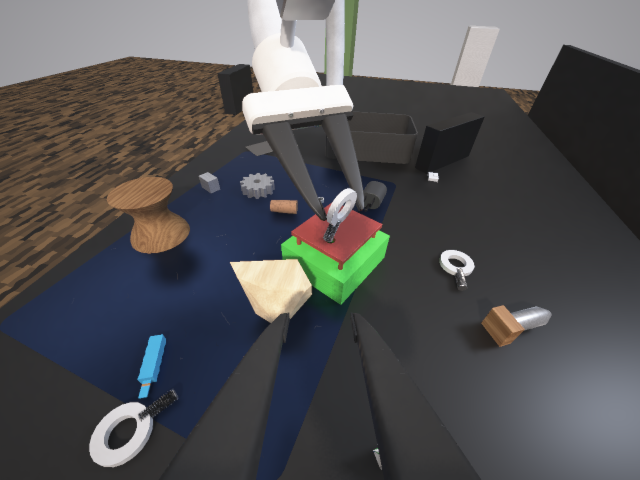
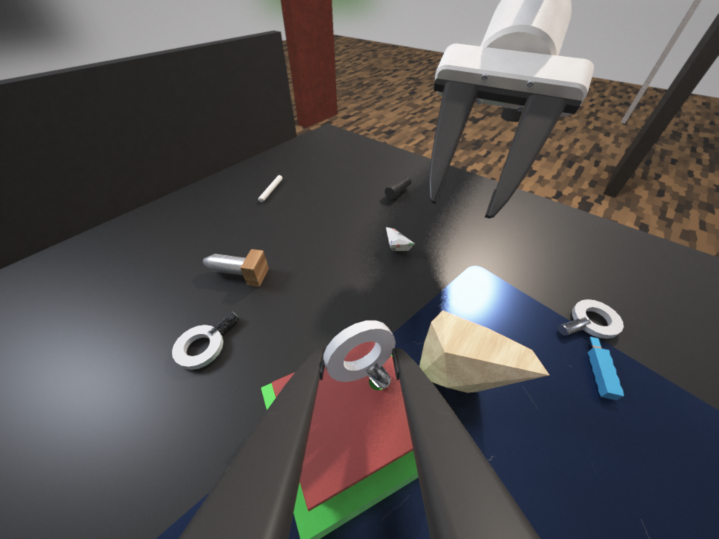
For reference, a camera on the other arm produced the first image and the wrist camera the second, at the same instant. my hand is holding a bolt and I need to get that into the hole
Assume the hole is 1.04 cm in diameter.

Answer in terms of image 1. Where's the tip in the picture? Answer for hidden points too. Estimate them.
(327,239)

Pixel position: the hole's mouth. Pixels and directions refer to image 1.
(330,239)

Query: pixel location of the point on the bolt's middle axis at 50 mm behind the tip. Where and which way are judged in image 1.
(346,196)

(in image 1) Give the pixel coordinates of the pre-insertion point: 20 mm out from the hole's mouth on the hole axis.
(331,224)

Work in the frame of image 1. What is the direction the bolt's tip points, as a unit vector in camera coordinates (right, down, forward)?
[-0.35, 0.79, 0.51]

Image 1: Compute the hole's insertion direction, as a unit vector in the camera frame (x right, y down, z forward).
[-0.02, 0.74, 0.67]

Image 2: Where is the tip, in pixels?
(383,380)

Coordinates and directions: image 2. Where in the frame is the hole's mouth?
(377,381)

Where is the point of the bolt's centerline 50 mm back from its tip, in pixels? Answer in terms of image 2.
(351,341)

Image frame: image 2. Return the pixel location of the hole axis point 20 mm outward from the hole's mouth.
(378,367)

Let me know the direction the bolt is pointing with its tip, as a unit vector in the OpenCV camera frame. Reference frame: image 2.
[0.36, 0.64, 0.68]

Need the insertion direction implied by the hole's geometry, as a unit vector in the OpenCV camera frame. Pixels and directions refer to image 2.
[0.00, 0.68, 0.73]

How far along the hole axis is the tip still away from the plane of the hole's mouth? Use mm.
1.8 mm

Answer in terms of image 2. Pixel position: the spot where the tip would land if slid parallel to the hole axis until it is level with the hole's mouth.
(383,381)

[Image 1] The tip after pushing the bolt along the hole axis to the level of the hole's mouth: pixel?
(327,240)

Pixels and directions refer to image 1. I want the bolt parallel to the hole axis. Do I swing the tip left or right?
right

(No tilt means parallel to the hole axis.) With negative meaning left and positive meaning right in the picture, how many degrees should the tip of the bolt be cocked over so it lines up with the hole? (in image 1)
18.5°

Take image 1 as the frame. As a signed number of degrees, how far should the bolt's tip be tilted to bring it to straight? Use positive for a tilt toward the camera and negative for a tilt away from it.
-10.6°

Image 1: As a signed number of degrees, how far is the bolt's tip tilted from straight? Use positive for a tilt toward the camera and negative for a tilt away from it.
+10.6°

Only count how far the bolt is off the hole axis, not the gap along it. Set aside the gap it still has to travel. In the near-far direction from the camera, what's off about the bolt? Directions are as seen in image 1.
It's too near the camera.

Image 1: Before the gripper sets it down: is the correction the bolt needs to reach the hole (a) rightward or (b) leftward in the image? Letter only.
a

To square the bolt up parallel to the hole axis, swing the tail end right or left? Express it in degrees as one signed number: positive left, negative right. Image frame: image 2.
-20.9
